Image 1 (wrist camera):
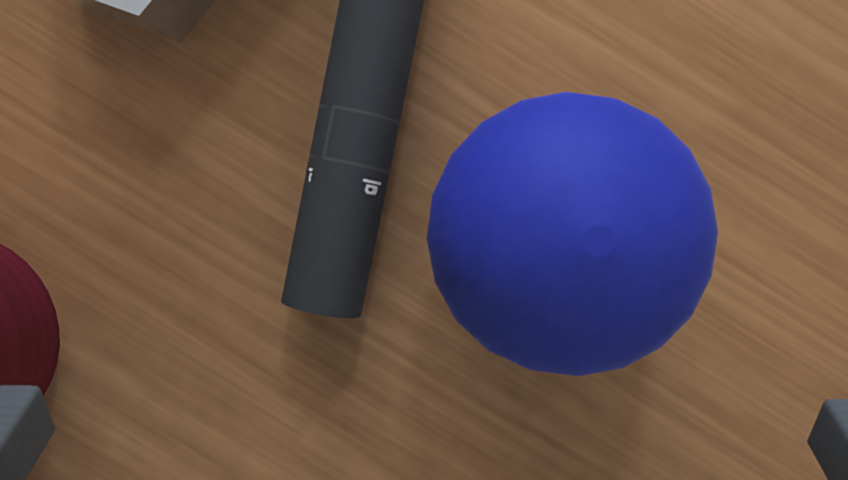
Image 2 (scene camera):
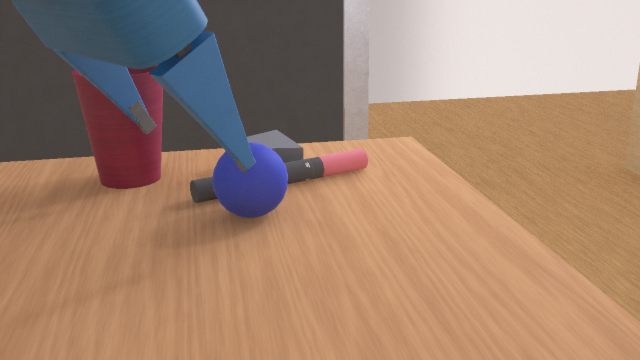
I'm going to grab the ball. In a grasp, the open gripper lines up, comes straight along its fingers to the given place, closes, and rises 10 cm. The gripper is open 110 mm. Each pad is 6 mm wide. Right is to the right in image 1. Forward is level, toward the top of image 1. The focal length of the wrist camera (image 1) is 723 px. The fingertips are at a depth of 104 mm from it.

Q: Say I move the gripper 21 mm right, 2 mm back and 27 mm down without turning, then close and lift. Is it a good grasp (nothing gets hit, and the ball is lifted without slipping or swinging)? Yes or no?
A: No
